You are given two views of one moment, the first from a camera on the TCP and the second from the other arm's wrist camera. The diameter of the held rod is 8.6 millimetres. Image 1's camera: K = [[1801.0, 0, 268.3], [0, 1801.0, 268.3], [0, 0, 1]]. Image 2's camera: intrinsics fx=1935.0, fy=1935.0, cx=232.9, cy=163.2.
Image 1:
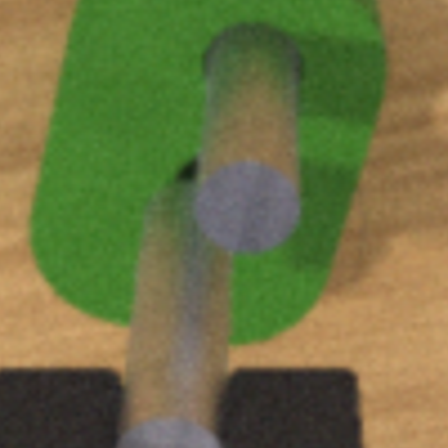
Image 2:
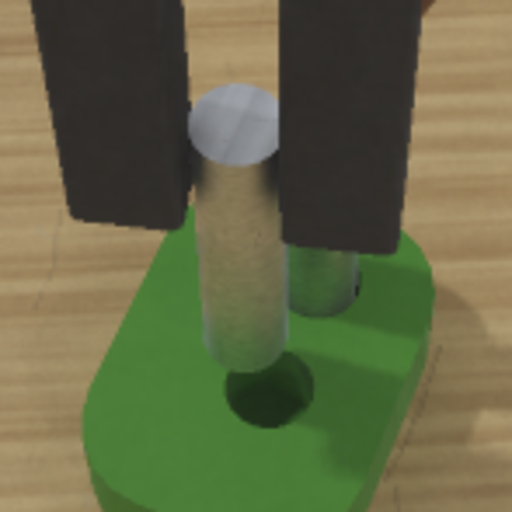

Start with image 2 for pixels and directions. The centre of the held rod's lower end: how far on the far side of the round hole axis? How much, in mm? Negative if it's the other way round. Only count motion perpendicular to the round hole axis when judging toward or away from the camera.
+1.9

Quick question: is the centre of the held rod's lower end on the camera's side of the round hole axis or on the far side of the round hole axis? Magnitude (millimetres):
far side, 1.9 mm
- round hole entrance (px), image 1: (219, 194)
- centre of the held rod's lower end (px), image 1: (188, 220)
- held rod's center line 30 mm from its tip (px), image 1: (174, 395)
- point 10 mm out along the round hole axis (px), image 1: (215, 242)
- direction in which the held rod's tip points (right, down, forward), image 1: [0.00, -0.50, 0.87]
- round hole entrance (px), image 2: (269, 387)
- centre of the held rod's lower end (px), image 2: (245, 335)
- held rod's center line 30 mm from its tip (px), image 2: (239, 182)
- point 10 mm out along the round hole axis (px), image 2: (268, 343)
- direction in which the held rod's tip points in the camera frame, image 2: [0.02, 0.54, 0.84]
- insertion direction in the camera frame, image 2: [0.03, 0.55, 0.83]
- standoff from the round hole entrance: 8.3 mm
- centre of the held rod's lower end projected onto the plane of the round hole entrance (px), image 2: (247, 372)
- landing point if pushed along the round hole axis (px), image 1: (192, 181)

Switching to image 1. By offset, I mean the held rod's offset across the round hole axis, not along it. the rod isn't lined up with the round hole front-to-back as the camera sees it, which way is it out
forward, toward the camera

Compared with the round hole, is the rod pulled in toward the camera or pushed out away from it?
Pulled in
